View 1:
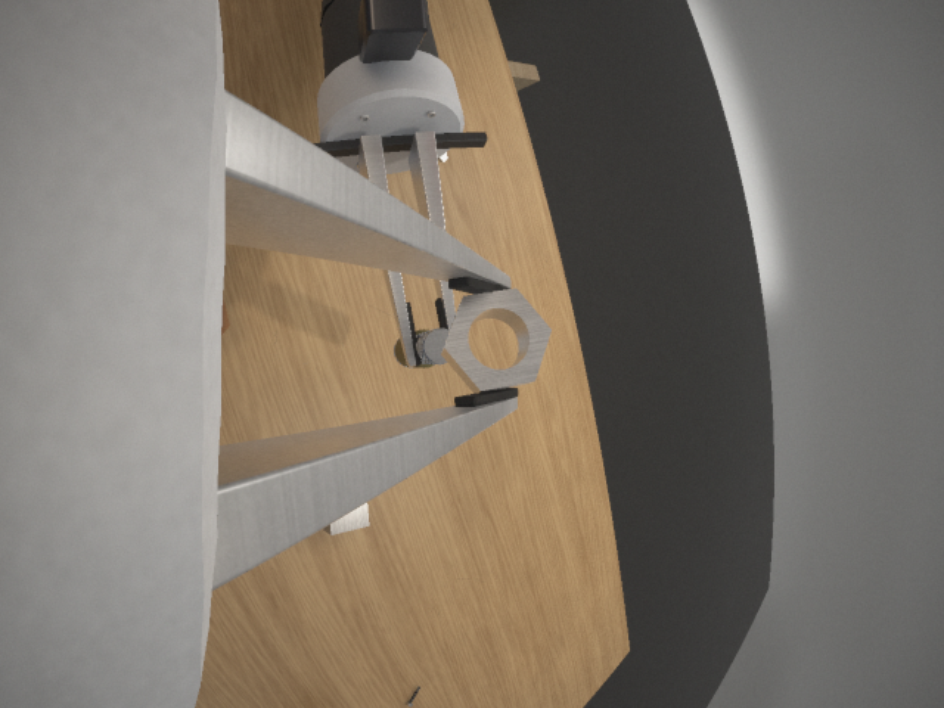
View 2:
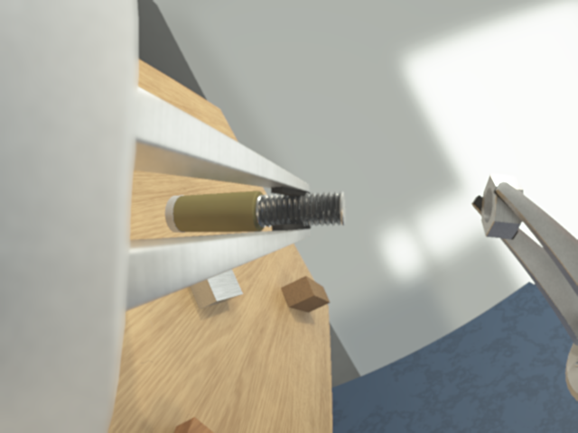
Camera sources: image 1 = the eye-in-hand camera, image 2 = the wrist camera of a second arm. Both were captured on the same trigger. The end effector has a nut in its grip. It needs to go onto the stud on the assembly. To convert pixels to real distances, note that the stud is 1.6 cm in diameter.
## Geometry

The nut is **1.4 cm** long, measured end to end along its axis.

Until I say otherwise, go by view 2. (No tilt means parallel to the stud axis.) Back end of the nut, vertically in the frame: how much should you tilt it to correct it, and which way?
7°, up
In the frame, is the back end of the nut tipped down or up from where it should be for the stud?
down
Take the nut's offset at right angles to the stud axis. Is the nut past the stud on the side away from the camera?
Yes
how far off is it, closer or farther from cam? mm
farther, 2.2 mm
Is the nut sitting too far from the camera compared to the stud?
Yes
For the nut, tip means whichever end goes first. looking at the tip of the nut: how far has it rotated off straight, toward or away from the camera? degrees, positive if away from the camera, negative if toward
+8°
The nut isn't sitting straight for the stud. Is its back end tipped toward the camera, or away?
Toward
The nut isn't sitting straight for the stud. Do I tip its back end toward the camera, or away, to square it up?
Away
